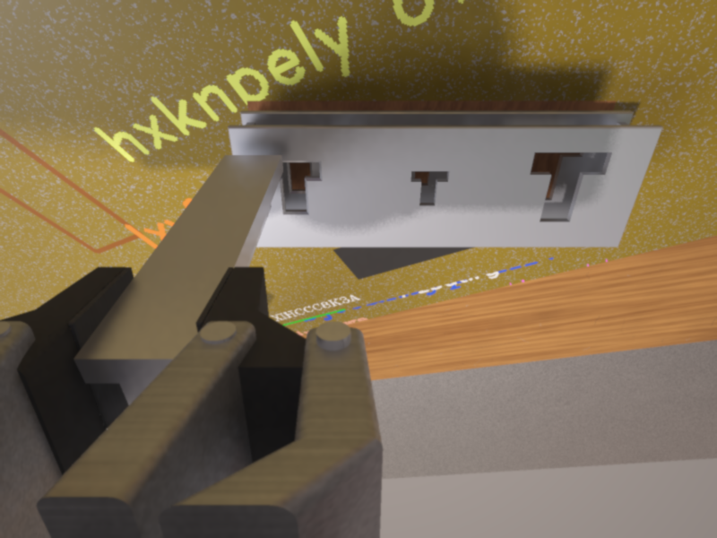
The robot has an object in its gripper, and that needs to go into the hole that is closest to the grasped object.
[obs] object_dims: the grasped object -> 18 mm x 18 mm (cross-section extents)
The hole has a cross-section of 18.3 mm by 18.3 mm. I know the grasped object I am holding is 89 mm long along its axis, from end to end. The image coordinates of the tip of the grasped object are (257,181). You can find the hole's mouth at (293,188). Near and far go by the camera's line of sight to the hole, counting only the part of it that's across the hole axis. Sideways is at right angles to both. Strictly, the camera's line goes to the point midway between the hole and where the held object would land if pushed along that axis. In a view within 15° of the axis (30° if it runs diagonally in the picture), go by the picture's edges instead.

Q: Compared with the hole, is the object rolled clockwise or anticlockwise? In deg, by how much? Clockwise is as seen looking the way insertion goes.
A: 0°

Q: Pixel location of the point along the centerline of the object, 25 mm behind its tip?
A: (240,216)

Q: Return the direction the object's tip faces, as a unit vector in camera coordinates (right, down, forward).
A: [0.00, -0.55, 0.83]

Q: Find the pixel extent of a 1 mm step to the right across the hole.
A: 2.9

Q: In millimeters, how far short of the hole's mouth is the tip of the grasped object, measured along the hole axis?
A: 6.8 mm

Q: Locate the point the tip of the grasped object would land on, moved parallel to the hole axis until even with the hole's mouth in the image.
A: (260,174)
